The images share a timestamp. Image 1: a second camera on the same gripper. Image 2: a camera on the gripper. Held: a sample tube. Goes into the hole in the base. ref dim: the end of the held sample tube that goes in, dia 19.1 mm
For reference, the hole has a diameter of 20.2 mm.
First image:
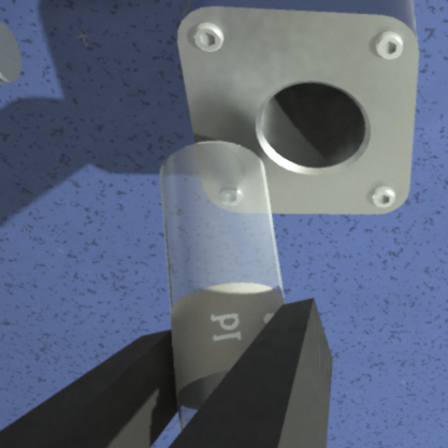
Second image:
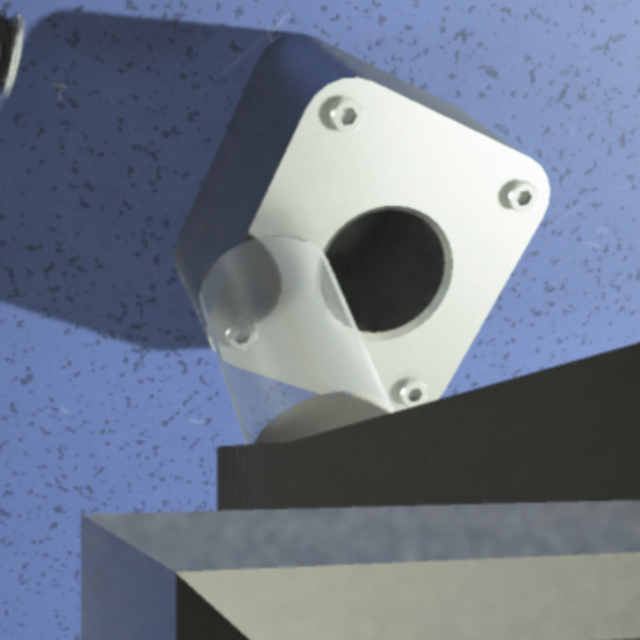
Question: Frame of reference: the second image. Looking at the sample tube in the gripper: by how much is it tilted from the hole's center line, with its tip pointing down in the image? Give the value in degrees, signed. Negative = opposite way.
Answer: -20

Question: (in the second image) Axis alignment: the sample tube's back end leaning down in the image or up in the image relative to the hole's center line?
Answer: Down

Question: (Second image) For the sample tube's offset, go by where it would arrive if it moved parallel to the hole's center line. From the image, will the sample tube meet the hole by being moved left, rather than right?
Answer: No

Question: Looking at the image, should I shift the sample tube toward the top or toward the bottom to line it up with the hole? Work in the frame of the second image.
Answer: Shift it toward the bottom of the image.

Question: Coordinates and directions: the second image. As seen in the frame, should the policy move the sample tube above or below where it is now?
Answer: Below

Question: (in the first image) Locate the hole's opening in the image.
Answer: (313, 130)

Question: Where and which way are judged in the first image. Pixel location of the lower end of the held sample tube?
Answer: (212, 168)

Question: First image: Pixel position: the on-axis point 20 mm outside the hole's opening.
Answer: (309, 195)

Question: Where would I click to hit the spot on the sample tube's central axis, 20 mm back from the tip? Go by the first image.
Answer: (223, 258)

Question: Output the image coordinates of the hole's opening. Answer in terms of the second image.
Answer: (385, 275)

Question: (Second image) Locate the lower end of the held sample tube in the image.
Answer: (264, 282)

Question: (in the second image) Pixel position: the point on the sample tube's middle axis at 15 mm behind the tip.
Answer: (292, 357)

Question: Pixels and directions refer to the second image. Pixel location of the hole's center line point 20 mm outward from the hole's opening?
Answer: (431, 330)

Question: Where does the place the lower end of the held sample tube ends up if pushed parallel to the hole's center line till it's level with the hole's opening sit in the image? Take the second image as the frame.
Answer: (256, 270)

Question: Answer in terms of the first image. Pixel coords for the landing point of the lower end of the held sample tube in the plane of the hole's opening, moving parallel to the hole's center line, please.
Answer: (216, 153)

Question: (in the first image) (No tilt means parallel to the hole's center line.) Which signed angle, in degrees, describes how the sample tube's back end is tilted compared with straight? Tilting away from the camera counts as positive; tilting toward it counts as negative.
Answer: +15°

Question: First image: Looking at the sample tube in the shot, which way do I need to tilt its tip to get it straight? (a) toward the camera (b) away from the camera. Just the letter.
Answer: b
